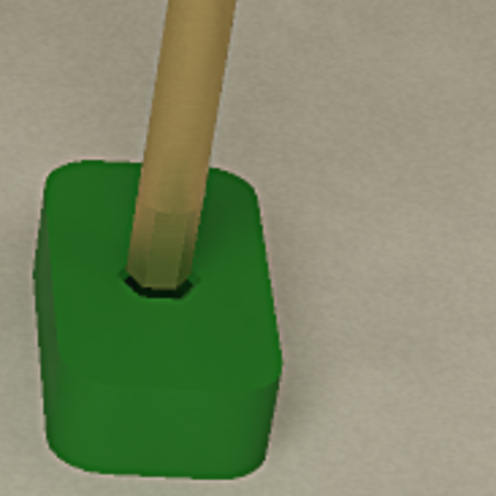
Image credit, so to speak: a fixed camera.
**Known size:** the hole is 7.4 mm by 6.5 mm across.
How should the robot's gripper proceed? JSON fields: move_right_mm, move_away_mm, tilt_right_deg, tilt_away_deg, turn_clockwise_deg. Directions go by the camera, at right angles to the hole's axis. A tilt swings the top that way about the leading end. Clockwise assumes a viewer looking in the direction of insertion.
{"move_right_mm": 0.2, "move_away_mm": 0.0, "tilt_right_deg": 0, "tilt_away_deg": 0, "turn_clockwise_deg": 0}
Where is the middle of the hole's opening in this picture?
(159, 277)
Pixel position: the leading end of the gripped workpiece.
(157, 275)
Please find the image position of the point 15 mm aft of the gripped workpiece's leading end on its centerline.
(177, 154)
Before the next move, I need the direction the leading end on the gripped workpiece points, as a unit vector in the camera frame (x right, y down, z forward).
[-0.04, 0.73, 0.68]
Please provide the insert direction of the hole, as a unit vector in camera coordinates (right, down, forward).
[-0.04, 0.73, 0.68]
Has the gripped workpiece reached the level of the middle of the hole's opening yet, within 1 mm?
Yes
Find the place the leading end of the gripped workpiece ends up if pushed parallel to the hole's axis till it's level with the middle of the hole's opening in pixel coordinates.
(157, 277)
